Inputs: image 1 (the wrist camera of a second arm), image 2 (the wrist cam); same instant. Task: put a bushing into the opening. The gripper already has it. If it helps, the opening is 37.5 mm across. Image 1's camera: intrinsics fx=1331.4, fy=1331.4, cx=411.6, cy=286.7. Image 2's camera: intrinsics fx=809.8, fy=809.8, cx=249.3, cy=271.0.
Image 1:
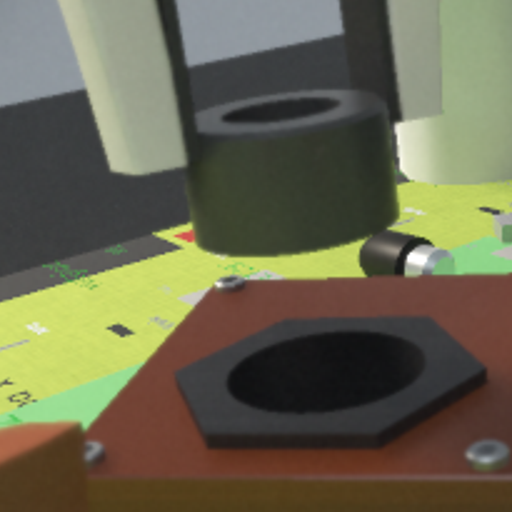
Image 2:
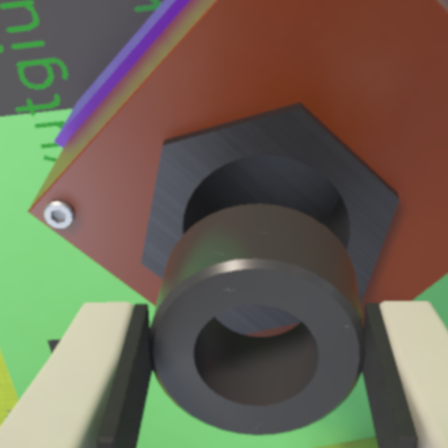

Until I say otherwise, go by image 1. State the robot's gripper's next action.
Move the bushing 1.8 mm to the right and 2.4 mm nearer to the camera. Then push it straight in.
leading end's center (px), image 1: [297, 225]
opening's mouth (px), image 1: [326, 369]
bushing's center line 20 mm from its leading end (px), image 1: [281, 116]
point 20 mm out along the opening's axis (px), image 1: [313, 268]
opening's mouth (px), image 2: [265, 232]
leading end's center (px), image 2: [259, 291]
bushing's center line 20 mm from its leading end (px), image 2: [256, 353]
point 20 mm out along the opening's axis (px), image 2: [263, 281]
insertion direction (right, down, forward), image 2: [0.04, -0.54, 0.84]
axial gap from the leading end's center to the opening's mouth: 27.8 mm
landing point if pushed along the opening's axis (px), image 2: [263, 220]
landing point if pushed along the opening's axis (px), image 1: [316, 365]
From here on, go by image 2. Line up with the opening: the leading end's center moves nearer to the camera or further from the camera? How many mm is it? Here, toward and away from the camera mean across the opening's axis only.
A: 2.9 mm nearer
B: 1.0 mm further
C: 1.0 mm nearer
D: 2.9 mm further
D
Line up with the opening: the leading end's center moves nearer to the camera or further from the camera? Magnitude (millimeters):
further, 2.9 mm
